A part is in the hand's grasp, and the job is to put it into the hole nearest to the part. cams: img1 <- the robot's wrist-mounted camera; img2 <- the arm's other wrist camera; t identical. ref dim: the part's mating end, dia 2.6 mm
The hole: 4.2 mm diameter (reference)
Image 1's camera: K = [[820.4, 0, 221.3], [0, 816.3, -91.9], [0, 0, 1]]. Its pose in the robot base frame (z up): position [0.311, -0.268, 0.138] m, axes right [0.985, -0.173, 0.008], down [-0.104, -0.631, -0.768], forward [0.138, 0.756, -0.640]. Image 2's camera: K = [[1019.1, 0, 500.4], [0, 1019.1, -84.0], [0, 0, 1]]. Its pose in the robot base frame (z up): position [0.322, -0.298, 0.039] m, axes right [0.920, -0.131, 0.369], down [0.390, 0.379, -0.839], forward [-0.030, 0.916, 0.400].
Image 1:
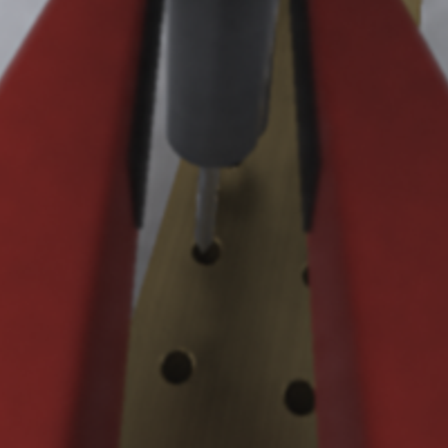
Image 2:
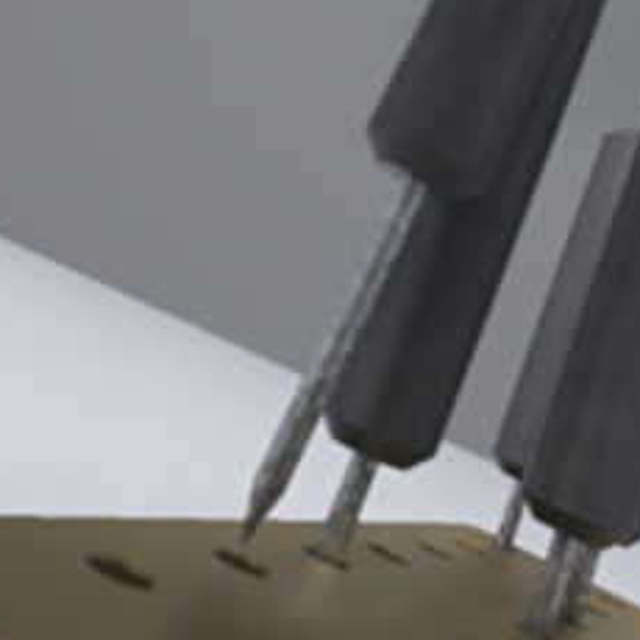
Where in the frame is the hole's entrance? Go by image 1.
x=206, y=250
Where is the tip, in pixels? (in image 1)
x=203, y=251
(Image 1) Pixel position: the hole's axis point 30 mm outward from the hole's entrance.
x=205, y=128
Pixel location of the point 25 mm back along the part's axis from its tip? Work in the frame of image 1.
x=210, y=152
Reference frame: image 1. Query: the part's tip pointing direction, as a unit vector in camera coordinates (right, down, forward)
[-0.05, 0.77, 0.64]
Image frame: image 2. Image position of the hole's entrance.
x=242, y=563
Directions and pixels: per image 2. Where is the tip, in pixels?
x=242, y=542
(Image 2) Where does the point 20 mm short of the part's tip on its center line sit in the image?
x=367, y=279
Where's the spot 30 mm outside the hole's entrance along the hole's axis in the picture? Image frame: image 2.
x=407, y=180
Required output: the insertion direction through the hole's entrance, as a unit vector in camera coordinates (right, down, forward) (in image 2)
[-0.37, 0.84, -0.40]
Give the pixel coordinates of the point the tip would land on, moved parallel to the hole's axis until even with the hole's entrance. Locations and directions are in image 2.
x=233, y=562
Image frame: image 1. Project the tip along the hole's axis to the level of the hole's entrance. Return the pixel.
x=203, y=256
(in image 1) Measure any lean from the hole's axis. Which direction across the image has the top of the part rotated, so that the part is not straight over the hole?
Right
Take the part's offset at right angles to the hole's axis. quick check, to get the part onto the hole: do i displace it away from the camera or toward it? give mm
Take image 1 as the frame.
away from the camera, 0.9 mm
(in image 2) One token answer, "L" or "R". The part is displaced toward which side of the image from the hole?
L
